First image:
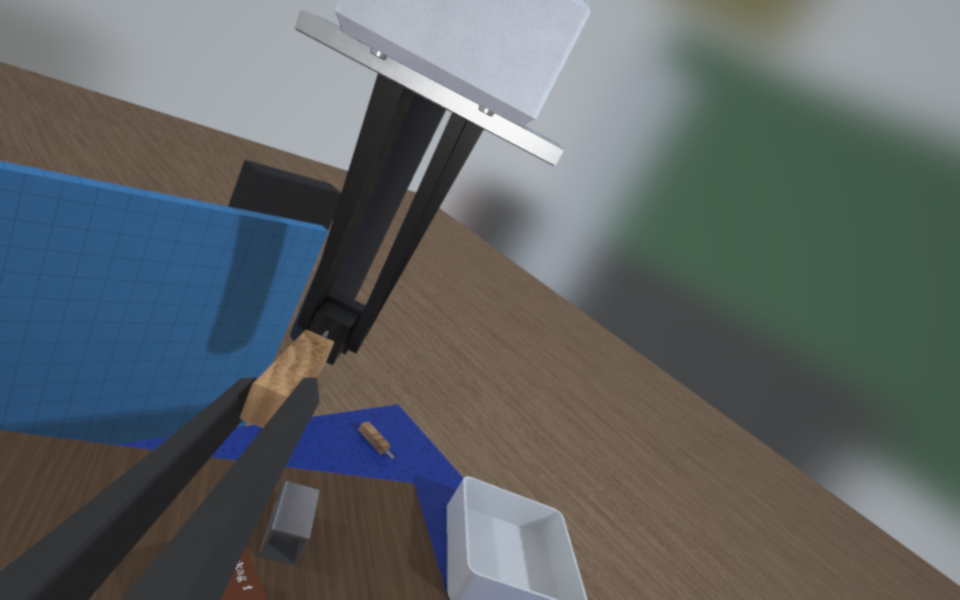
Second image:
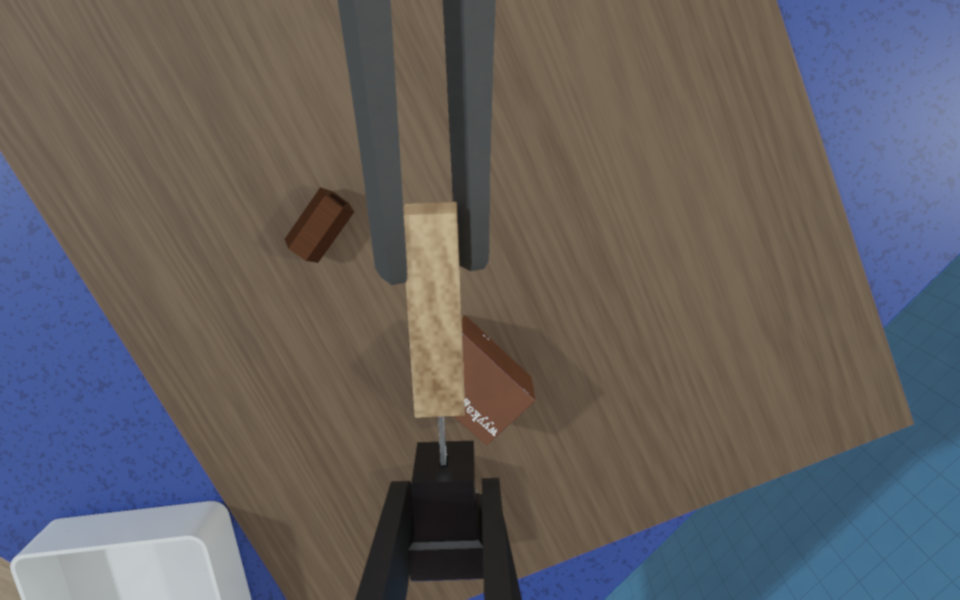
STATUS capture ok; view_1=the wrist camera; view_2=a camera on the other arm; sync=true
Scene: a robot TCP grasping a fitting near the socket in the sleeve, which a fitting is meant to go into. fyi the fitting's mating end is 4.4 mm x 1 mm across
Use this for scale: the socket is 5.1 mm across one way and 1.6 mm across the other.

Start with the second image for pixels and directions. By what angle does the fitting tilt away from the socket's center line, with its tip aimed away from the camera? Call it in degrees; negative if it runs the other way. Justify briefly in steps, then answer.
If it were straight, the fitting would be seen about 59° from end-on
It's seen about 59° from end-on
Its rear end leans 59 - 59 = 0°
So: 0

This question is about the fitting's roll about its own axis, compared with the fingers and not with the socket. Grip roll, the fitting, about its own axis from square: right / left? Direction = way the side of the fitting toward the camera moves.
left

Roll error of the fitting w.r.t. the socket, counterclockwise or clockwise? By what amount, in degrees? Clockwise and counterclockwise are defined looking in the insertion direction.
1 deg counterclockwise

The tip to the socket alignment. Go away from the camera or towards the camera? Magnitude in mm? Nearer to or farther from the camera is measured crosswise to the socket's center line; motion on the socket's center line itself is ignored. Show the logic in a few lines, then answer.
The second image: tip at (443, 459), socket at (444, 460)
The first image: tip at (325, 336), socket at (324, 339)
Let g be the gap along the axis, d the offset away from the second image's camera, and s the offset to the right in the second image
s ≈ -0.1 mm
In the second image it looks 0.1 mm out along the axis: 0.86 g + 0.52 d = 0.1
In the first image it looks -0.9 mm out along the axis: 0.44 g + 0.85 d + 0.28 s = -0.9
Solving: g = 1.1 mm, d = -1.6 mm
So: 1.6 mm away
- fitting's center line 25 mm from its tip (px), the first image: (302, 364)
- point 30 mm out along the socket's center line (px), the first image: (295, 373)
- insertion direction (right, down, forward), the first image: [0.00, -0.27, 0.96]
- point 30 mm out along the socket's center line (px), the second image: (436, 329)
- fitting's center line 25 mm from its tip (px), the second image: (437, 350)
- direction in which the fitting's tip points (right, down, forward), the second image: [0.03, 0.95, 0.32]
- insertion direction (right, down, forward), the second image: [0.03, 0.95, 0.32]
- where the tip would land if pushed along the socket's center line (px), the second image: (443, 464)
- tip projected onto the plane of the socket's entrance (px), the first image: (326, 335)

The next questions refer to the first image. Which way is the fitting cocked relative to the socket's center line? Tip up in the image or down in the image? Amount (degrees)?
0 deg

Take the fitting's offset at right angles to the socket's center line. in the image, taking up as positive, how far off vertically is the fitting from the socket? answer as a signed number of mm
+1.5 mm
